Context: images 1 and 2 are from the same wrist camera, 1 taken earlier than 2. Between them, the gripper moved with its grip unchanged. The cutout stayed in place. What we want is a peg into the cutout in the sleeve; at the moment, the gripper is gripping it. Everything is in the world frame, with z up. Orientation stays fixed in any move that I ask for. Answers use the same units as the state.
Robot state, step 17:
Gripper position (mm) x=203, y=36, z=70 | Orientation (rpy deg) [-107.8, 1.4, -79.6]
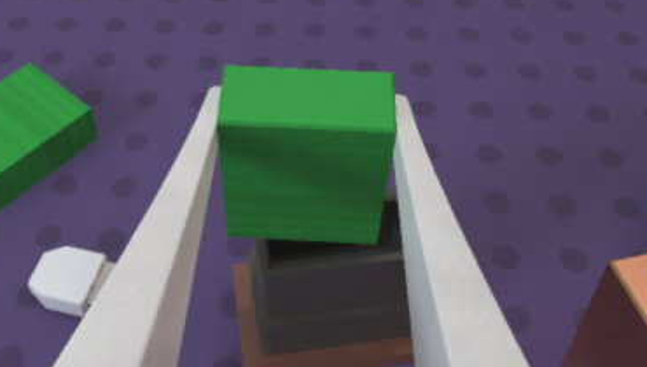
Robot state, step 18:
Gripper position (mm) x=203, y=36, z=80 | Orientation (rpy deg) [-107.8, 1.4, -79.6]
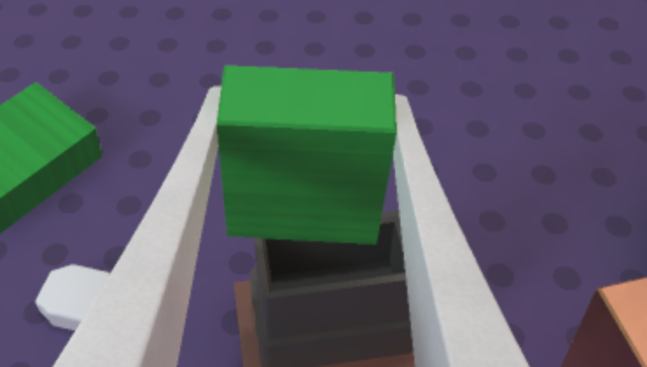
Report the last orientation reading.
[-107.8, 1.4, -79.6]
